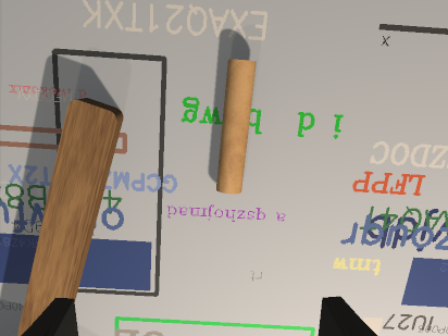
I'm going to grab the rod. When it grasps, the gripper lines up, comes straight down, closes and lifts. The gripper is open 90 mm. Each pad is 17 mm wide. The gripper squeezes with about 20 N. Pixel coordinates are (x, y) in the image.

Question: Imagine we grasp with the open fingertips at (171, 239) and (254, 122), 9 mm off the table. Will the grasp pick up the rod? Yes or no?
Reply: No
